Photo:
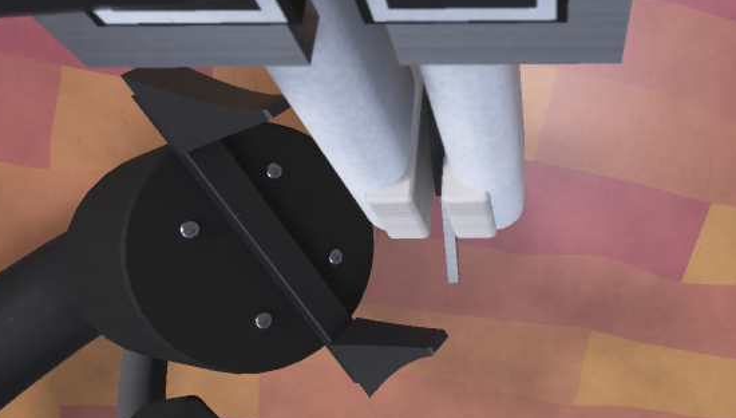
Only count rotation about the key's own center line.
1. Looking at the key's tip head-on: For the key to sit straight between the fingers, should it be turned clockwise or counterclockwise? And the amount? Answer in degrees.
6° counterclockwise

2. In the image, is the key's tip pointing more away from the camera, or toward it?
away
